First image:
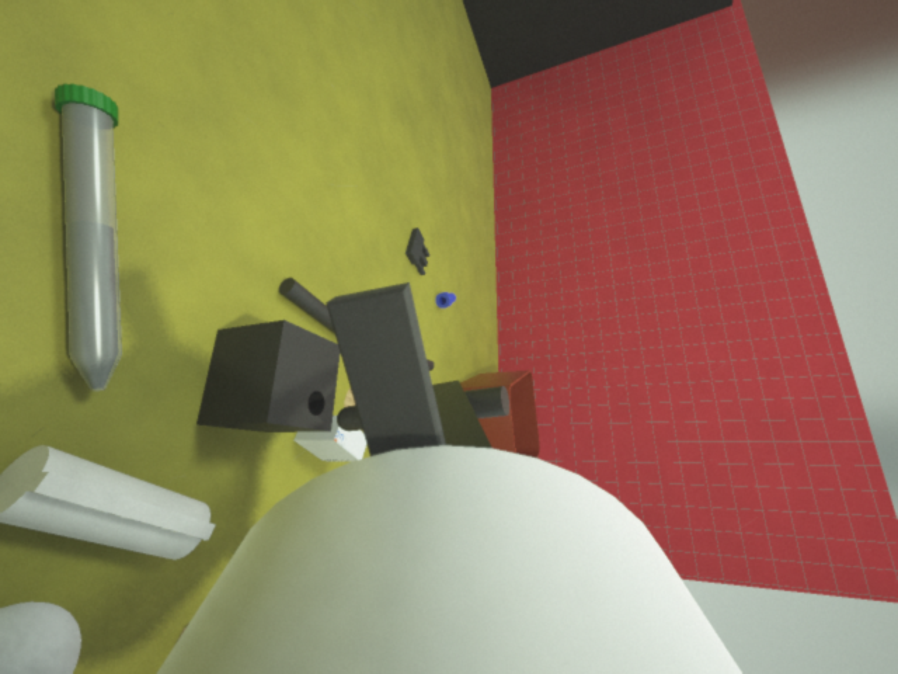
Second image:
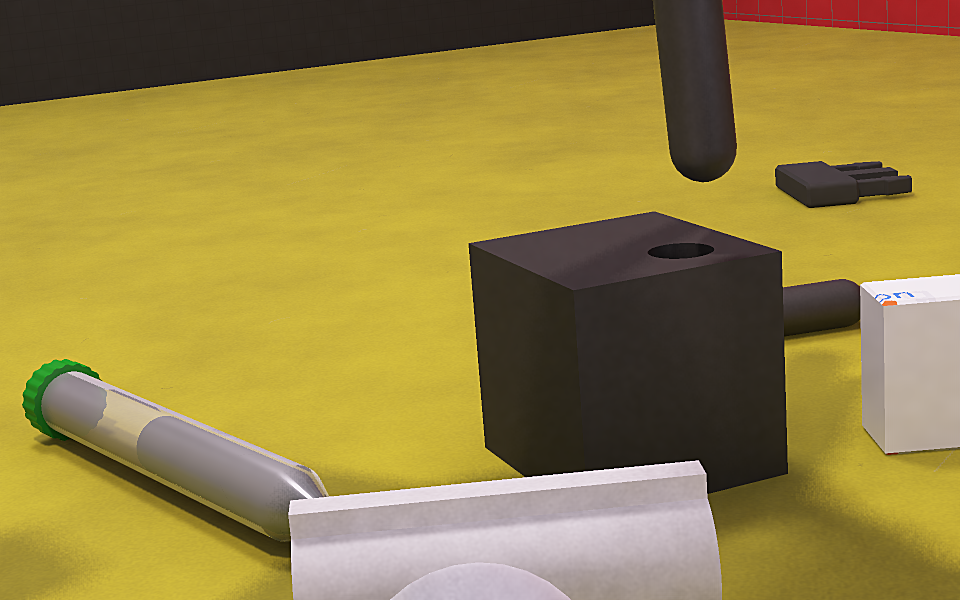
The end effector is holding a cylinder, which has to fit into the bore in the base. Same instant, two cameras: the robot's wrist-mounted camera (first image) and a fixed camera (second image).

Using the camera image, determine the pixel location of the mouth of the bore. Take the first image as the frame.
(316, 403)

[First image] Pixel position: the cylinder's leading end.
(339, 419)

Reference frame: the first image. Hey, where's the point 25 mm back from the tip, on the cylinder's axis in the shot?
(385, 414)

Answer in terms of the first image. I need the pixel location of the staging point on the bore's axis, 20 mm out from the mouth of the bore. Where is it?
(351, 401)

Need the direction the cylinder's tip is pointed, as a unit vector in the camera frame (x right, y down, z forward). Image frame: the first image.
[-0.91, 0.17, 0.37]

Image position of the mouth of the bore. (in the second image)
(680, 250)

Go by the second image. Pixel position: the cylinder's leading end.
(706, 181)

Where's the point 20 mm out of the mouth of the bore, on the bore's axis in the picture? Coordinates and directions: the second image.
(675, 141)

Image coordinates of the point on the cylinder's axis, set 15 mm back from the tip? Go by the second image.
(697, 95)

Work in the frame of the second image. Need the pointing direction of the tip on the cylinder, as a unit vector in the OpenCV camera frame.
[0.14, 0.97, 0.21]

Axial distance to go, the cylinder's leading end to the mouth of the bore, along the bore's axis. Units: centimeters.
1.38 cm

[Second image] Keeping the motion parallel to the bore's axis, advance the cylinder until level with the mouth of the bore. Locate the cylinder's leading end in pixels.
(709, 257)

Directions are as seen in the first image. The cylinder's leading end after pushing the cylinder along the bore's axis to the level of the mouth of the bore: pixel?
(315, 420)

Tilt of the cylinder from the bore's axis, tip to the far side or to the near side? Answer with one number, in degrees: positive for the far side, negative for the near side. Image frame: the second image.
-2

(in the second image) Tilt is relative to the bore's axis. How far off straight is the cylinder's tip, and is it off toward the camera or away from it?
2°, toward the camera

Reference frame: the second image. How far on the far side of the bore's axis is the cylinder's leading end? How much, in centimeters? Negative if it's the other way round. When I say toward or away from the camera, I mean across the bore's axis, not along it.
-0.64

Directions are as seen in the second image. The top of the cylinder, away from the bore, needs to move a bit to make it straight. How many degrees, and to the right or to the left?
4° to the right

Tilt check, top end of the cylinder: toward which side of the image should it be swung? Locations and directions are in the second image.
Right

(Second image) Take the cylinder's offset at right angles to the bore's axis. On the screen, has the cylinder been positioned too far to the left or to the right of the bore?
It has been positioned too far to the right.

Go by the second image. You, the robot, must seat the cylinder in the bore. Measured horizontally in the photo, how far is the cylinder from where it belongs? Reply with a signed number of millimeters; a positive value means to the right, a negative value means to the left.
+5.1 mm

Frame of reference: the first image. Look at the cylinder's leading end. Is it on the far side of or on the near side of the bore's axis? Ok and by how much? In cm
0.01 cm to the near side

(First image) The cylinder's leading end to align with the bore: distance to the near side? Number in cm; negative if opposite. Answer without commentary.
-0.01
